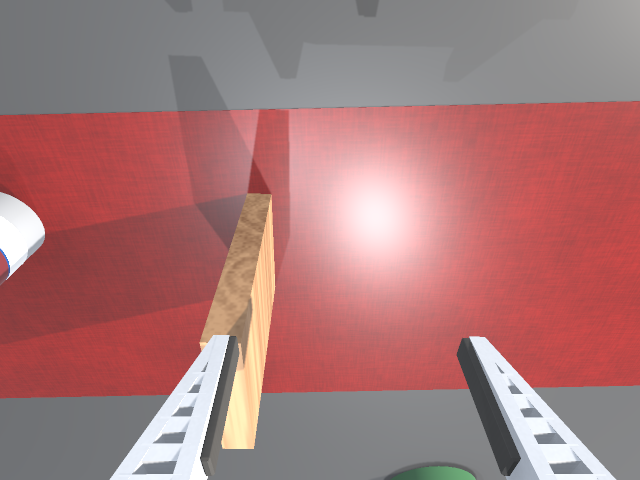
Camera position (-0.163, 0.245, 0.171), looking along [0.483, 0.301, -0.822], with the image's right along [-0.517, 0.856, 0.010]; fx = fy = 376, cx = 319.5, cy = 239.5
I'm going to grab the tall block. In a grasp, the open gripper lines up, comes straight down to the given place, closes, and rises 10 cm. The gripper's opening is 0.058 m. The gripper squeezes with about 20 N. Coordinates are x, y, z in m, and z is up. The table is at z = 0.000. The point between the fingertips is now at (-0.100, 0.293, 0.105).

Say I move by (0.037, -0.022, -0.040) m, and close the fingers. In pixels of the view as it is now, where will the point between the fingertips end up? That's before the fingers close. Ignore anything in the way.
(239, 296)

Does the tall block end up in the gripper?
Yes.
